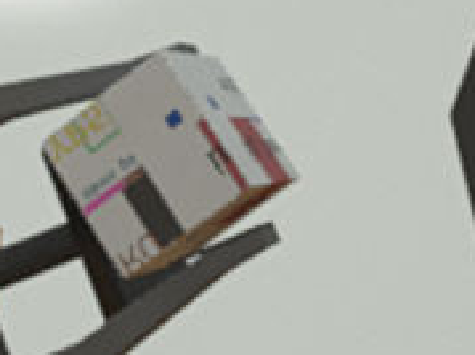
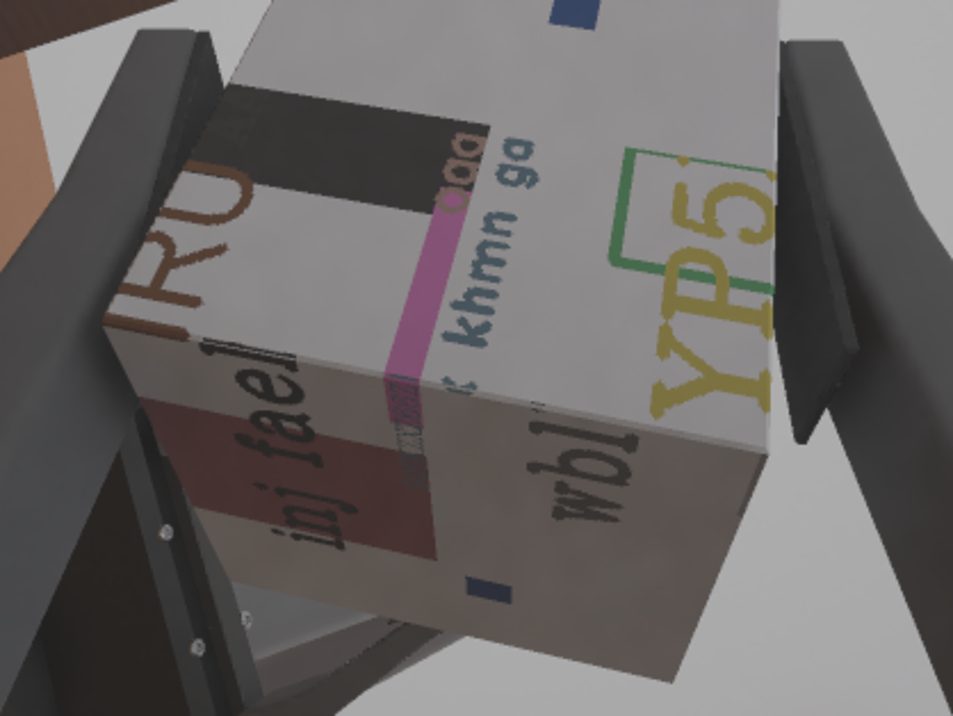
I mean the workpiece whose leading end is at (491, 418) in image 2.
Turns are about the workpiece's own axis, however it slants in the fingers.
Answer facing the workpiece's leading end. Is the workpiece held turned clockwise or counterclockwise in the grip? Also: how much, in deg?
counterclockwise, 11.3°
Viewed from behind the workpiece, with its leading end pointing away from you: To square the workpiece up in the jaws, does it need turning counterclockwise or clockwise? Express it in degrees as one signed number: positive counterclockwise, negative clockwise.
11.3
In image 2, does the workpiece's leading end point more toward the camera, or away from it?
away
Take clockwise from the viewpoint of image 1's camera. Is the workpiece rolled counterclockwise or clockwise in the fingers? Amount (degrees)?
counterclockwise, 11.3°
